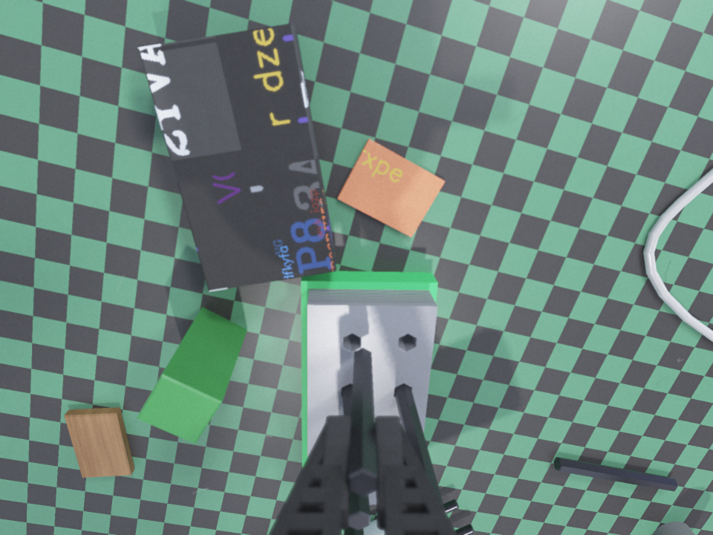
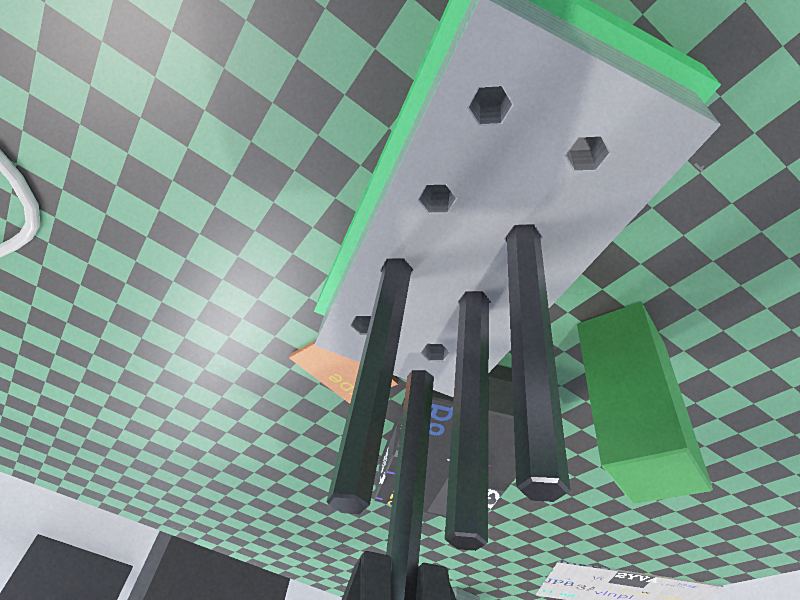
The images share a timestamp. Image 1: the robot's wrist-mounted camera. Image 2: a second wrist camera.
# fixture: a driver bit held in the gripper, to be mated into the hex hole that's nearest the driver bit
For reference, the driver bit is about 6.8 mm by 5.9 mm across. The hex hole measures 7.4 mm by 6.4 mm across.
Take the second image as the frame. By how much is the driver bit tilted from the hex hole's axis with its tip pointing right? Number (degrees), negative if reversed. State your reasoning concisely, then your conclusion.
Tip at (420, 375)
30 mm back along its center line: (408, 498)
If it were straight, that would be at (406, 489)
The difference has a component of 2.9 px right
At about 4.78 px/mm, that's 2.9 / 4.78 = 0.6 mm
Its rear end leans asin(0.6 / 30) = 1° that way, so its tip points left
Answer: -1
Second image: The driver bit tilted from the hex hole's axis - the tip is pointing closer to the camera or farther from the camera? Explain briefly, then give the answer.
If it were straight, the driver bit would be seen about 52° from end-on
It's seen about 60° from end-on
Its rear end leans 60 - 52 = 8° farther from the camera, so its tip points closer to the camera
Answer: closer
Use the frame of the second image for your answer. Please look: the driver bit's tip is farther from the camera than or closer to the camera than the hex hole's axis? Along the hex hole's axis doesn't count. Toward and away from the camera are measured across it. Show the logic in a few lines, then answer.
The second image: tip at (420, 375), hex hole at (435, 352)
The first image: tip at (362, 356), hex hole at (351, 342)
Let g be the gap along the axis, d the offset away from the second image's camera, and s the offset to the right in the second image
s ≈ -3.1 mm
In the second image it looks 5.9 mm out along the axis: 0.75 g + 0.66 d + 0.01 s = 5.9
In the first image it looks 4.8 mm out along the axis: 0.5 g - 0.84 d + 0.22 s = 4.8
Solving: g = 9.0 mm, d = -1.2 mm
Answer: closer
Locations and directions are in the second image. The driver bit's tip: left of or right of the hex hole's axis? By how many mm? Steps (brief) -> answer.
Tip at (420, 375), hex hole at (435, 352)
Gap along the axis ≈ 8.9 mm
Pushed straight in, it lands at (424, 348)
Its miss has a component of 11.8 px left
Scale that way ≈ 3.82 px/mm
Offset = 11.8 / 3.82 = 3.1 mm
Answer: left, 3.1 mm
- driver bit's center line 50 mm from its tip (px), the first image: (362, 444)
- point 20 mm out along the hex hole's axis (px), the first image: (354, 375)
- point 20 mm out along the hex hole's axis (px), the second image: (428, 417)
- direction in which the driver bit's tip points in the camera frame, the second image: [0.11, -0.78, 0.61]
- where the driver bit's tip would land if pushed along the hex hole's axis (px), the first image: (361, 343)
